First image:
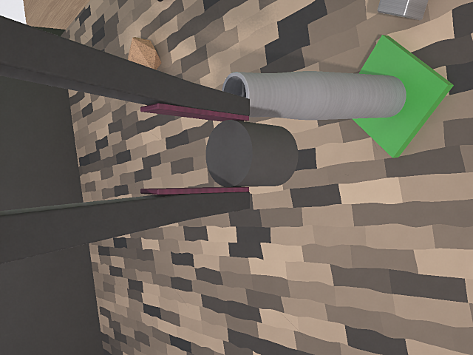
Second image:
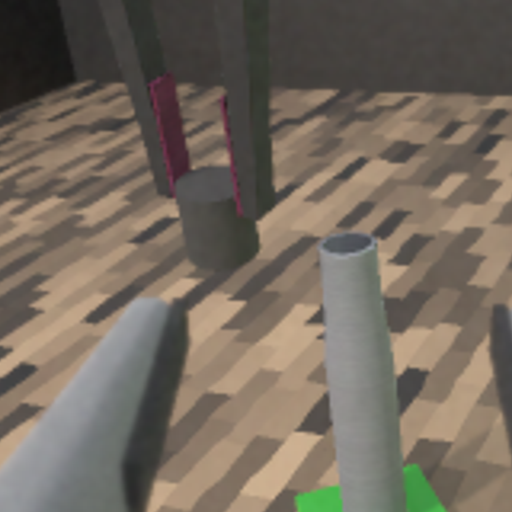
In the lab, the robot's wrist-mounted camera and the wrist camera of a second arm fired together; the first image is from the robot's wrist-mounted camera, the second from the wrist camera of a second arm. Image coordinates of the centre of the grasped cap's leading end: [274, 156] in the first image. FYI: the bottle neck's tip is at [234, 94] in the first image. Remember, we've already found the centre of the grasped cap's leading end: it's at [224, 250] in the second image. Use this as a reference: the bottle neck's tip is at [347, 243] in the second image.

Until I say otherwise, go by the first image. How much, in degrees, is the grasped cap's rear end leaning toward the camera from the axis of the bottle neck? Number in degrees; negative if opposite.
7

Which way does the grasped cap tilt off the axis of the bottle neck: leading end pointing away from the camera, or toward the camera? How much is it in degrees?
7° away

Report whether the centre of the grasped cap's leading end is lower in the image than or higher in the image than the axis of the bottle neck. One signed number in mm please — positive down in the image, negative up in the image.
26.7

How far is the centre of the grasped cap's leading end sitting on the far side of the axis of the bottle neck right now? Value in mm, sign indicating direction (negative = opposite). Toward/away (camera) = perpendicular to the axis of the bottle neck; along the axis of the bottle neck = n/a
-33.1

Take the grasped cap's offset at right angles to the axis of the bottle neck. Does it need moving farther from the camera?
Yes.

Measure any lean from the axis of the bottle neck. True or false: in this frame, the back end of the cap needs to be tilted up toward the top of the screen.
False
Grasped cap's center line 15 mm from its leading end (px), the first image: [248, 154]
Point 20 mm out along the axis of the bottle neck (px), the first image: [197, 94]
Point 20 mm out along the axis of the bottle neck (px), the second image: [341, 189]
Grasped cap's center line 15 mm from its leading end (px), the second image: [217, 212]
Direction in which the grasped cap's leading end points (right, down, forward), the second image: [0.05, 0.80, 0.60]
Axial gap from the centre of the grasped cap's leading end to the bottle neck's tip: 6.5 mm
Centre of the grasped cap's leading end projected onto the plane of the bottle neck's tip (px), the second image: [227, 268]
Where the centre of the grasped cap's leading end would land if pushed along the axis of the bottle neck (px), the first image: [285, 154]
